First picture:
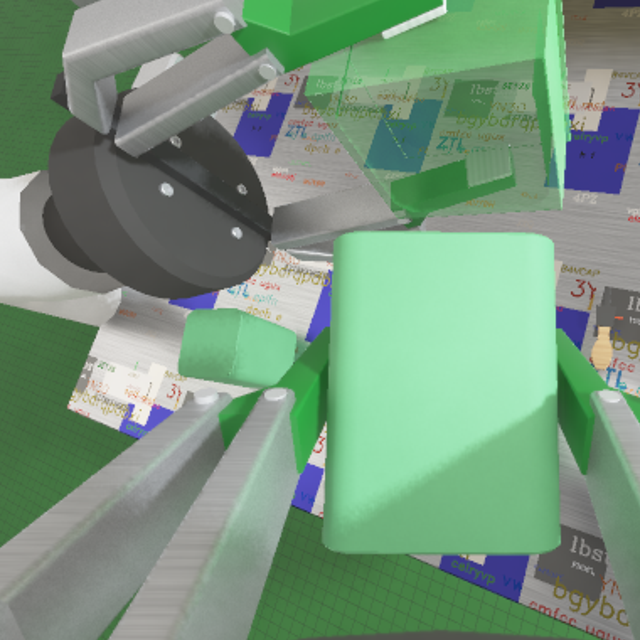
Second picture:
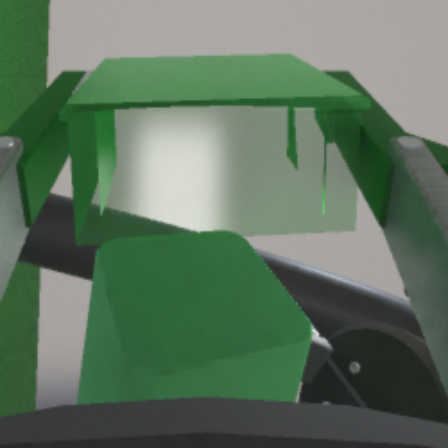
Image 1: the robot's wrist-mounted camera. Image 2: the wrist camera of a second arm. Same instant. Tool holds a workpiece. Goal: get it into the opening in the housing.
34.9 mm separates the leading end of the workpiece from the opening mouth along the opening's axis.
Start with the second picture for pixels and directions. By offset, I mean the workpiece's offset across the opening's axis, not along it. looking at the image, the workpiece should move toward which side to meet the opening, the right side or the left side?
the right side
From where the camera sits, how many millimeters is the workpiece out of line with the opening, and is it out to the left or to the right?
3.3 mm, to the left
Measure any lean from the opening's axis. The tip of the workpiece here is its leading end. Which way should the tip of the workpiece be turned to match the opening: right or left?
Left
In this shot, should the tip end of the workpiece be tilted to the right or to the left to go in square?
It should be tilted to the left.
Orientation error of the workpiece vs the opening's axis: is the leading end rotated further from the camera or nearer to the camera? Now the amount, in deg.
Nearer, 3°
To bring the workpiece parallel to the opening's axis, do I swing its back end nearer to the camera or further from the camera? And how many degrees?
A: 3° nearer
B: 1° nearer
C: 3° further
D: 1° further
A
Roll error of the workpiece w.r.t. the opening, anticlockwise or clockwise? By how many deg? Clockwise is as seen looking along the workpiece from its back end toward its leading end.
Clockwise, 18°
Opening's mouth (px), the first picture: [450, 160]
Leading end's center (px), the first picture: [443, 264]
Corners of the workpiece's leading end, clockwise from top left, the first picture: [329, 231], [558, 232], [519, 285], [367, 284]
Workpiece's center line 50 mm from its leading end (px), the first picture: [442, 429]
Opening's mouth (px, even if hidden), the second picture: [207, 182]
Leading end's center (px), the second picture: [198, 284]
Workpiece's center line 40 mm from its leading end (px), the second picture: [179, 387]
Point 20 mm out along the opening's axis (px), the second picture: [208, 243]
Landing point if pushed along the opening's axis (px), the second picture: [196, 181]
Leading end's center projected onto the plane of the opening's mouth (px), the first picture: [456, 166]
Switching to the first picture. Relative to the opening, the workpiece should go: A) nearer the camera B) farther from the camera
A
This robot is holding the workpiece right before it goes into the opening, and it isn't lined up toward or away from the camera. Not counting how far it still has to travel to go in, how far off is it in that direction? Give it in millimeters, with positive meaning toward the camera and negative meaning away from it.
-2.6 mm
